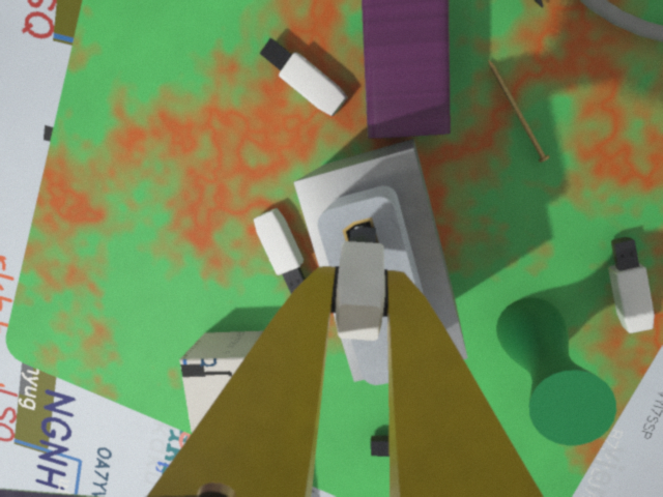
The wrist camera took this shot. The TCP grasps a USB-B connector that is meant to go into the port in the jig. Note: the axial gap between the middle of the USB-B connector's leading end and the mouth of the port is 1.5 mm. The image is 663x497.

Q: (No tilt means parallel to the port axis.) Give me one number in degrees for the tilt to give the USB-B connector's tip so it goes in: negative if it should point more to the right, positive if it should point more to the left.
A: -4°
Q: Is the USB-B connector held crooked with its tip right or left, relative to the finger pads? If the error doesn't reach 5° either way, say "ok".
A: ok
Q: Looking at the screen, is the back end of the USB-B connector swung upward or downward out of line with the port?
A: downward
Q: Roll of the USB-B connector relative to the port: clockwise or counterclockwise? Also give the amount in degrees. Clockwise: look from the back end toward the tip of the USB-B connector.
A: 20° clockwise
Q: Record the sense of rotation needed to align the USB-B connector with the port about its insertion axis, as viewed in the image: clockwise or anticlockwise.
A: anticlockwise
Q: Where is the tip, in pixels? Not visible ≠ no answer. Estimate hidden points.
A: [362, 238]
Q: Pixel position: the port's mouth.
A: [360, 237]
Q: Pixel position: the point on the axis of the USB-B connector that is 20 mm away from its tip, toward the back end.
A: [361, 276]
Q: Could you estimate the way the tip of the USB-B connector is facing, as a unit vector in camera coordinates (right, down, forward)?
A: [0.07, -0.50, 0.86]
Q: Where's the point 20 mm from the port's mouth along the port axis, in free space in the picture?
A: [353, 254]
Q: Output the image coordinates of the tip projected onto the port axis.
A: [360, 238]
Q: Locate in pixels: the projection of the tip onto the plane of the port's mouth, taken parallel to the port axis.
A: [363, 237]
